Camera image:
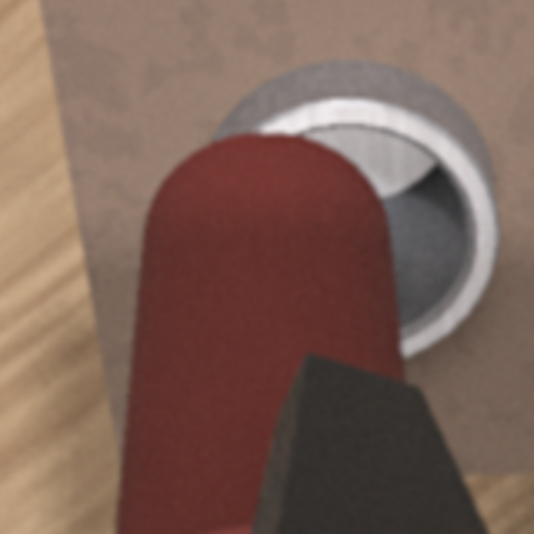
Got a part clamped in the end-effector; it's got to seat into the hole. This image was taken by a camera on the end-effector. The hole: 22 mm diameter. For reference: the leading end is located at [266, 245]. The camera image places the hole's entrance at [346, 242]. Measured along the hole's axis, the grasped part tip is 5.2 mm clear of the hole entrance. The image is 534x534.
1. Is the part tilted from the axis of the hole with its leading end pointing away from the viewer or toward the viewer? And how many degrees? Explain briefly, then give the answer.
If it were straight, the part would be seen about 30° from end-on
It's seen about 29° from end-on
Its back end leans 30 - 29 = 1° toward the viewer, so its leading end points away from the viewer
Final answer: away, 1°
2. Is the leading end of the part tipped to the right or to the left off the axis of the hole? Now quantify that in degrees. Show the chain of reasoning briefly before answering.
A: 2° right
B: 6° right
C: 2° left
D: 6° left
Leading end at [266, 245]
30 mm back along its center line: [267, 435]
If it were straight, that would be at [253, 443]
The difference has a component of 13.7 px to the right
At about 13.15 px/mm, that's 13.7 / 13.15 = 1.0 mm
Its back end leans asin(1.0 / 30) = 2° that way, so its leading end points to the left
Final answer: C
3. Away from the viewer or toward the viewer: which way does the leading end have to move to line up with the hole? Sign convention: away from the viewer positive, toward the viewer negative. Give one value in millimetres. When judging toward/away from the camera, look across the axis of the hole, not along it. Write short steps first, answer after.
Leading end at [266, 245], hole at [346, 242]
Gap along the axis ≈ 5.2 mm
Pushed straight in, it lands at [268, 215]
Its miss has a component of 23.8 px toward the viewer
Scale that way ≈ 9.83 px/mm
Offset = 23.8 / 9.83 = 2.4 mm
Final answer: +2.4
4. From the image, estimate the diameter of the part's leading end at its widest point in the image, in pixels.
248 px
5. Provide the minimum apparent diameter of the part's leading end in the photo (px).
219 px
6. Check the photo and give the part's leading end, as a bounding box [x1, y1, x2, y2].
[142, 131, 390, 351]
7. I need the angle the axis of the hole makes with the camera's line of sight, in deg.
30°
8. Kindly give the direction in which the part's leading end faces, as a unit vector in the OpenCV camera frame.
[0.00, -0.60, 0.80]
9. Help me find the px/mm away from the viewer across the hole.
9.8
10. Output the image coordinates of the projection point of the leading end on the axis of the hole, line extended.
[346, 271]
